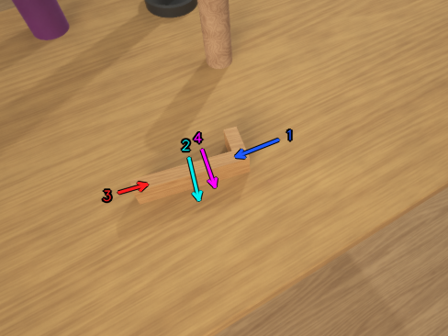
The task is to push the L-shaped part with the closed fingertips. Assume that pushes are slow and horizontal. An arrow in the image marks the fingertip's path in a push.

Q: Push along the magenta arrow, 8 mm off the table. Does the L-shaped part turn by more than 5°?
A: Yes.
